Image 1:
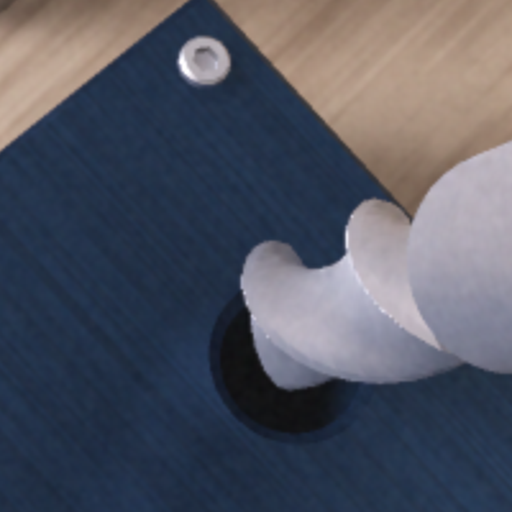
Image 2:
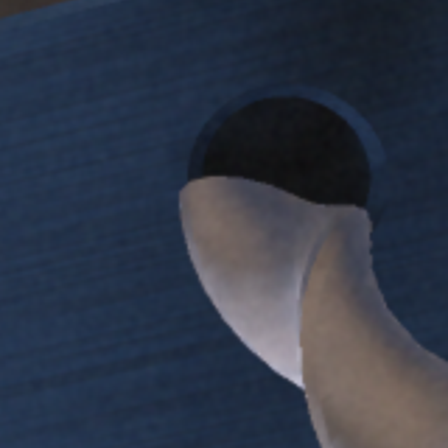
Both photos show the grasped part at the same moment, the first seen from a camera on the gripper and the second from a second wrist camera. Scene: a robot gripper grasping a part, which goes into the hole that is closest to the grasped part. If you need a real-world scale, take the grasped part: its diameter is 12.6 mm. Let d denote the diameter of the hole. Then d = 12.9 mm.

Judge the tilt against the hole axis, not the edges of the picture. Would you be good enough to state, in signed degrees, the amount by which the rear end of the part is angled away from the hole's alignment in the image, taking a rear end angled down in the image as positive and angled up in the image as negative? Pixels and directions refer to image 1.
+12°

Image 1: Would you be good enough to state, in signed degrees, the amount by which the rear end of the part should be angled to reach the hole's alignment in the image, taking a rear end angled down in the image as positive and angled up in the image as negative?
-12°

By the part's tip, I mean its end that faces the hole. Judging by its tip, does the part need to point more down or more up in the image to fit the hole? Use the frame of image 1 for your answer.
down

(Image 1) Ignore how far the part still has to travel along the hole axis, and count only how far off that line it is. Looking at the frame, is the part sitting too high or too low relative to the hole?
Too high

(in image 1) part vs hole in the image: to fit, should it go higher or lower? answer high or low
low

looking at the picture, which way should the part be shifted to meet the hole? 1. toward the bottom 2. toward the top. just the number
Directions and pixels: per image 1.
1

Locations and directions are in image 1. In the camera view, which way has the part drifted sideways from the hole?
To the left

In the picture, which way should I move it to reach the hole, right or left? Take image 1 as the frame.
right

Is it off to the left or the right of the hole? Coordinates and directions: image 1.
left
